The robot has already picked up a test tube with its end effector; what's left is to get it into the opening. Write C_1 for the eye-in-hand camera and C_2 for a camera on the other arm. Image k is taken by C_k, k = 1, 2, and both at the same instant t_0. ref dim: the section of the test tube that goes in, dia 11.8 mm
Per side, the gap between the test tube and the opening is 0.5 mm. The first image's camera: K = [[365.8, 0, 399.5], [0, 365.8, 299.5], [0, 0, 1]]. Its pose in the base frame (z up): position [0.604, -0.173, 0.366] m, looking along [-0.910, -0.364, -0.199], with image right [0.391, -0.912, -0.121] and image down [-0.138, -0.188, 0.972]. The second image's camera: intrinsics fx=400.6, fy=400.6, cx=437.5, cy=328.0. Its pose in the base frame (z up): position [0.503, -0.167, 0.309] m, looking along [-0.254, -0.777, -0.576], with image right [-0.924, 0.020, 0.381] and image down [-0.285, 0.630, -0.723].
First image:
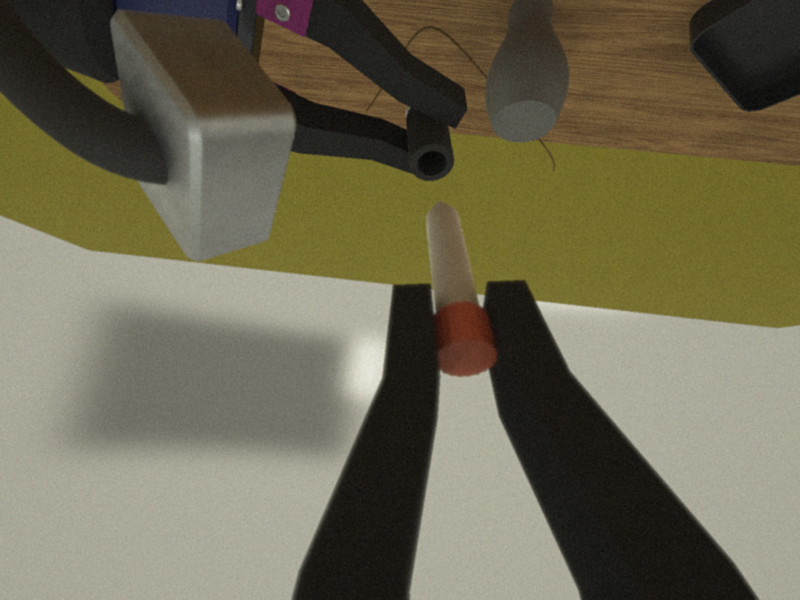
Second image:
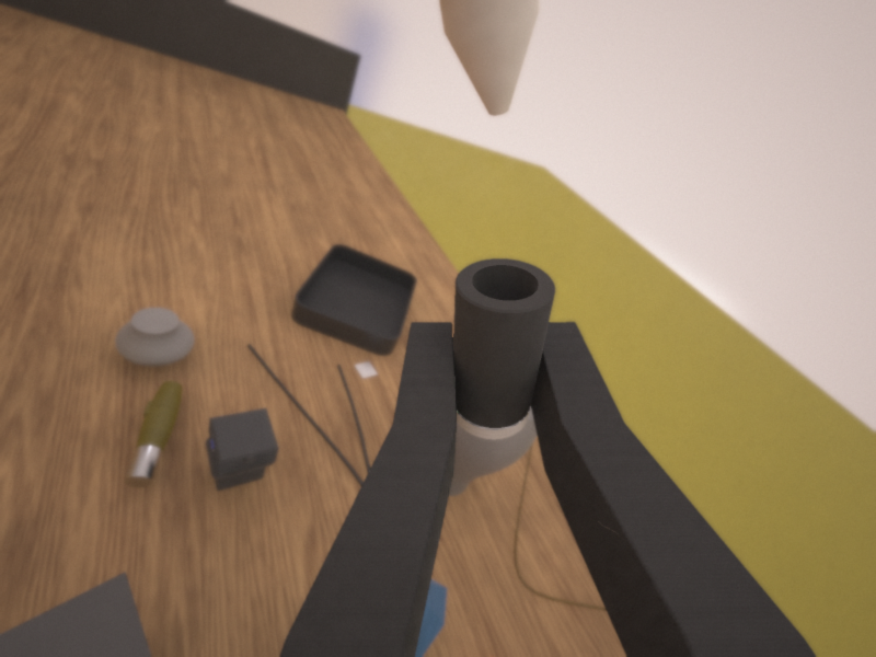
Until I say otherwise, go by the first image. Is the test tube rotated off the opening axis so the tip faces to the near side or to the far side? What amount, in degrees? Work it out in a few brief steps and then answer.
If it were straight, the test tube would be seen about 44° from end-on
It's seen about 30° from end-on
Its rear end leans 44 - 30 = 14° to the near side, so its tip points to the far side
Answer: 14° to the far side
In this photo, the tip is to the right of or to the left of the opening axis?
right
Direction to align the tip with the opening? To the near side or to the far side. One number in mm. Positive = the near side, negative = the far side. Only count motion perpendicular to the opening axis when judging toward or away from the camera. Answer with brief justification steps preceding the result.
The first image: tip at (439, 204), opening at (432, 163)
The second image: tip at (498, 111), opening at (504, 281)
Let g be the gap along the axis, d the offset away from the first image's camera, and s the offset to the right in the first image
s ≈ 0.9 mm
In the first image it looks 14.7 mm out along the axis: 0.61 g + 0.79 d = 14.7
In the second image it looks 23.9 mm out along the axis: 0.85 g + 0.39 d + 0.36 s = 23.9
Solving: g = 29.7 mm, d = -4.4 mm
Answer: -4.4
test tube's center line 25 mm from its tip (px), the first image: (446, 243)
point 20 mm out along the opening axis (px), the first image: (436, 195)
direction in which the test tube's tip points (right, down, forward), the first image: [-0.01, -0.70, 0.72]
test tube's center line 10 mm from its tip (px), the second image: (491, 26)
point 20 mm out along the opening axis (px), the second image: (517, 176)
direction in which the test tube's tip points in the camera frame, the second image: [0.20, 0.67, 0.71]
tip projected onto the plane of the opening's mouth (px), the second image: (484, 287)
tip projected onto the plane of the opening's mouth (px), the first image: (432, 154)
